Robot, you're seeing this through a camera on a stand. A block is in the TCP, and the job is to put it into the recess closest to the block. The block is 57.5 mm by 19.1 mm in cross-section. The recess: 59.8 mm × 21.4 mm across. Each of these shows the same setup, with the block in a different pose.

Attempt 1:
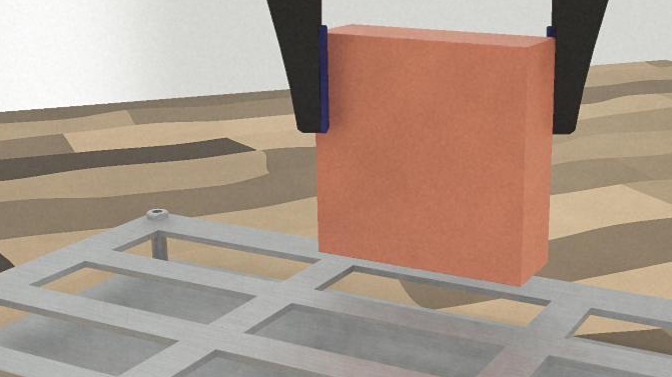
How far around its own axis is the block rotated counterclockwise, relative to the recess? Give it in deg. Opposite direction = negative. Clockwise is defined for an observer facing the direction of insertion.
0
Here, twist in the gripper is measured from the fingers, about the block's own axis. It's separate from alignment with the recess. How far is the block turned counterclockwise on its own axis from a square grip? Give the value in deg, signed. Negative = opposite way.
-26
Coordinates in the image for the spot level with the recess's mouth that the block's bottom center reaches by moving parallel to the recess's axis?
(431, 294)

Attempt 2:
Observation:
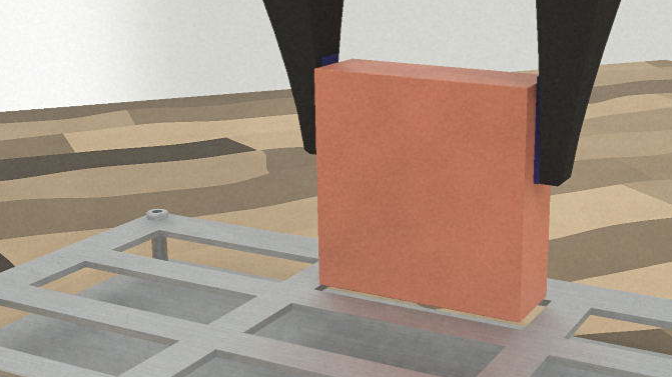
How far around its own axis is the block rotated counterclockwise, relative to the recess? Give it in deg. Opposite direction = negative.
0
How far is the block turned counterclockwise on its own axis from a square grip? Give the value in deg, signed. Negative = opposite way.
0
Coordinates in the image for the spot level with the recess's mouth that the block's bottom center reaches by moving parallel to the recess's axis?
(431, 295)
